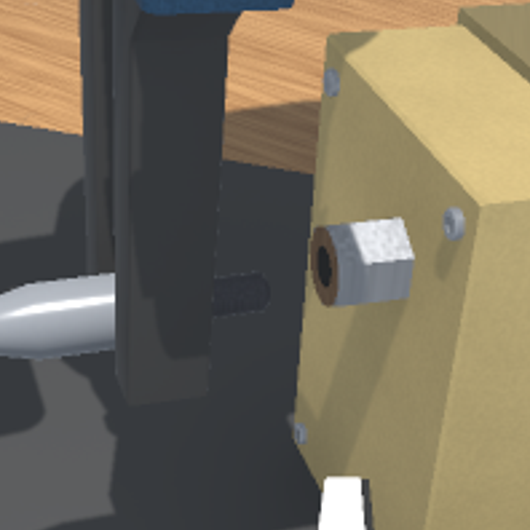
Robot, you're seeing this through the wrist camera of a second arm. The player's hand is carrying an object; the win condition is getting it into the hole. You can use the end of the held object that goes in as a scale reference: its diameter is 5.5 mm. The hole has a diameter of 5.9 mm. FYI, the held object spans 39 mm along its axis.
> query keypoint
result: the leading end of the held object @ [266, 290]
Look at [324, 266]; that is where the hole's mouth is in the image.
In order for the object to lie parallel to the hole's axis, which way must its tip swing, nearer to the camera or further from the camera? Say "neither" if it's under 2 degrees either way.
neither

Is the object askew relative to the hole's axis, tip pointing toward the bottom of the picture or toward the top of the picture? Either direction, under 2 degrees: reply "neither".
neither

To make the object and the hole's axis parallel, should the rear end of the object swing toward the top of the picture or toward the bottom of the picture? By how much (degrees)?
up, 1 degree

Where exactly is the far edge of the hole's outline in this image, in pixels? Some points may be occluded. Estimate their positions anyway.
[317, 267]

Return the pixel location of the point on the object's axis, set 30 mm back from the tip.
[49, 320]

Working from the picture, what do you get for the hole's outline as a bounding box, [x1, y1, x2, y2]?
[317, 245, 331, 287]

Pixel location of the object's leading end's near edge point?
[270, 290]

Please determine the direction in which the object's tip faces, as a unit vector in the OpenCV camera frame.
[0.94, -0.16, 0.29]

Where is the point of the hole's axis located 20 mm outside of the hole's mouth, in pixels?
[185, 283]

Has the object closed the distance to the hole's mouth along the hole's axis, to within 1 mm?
no

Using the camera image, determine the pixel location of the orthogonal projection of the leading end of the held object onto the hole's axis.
[265, 273]

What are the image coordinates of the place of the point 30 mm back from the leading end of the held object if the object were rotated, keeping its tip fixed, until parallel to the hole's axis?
[48, 317]

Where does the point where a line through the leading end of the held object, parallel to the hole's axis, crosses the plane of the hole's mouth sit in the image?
[325, 283]
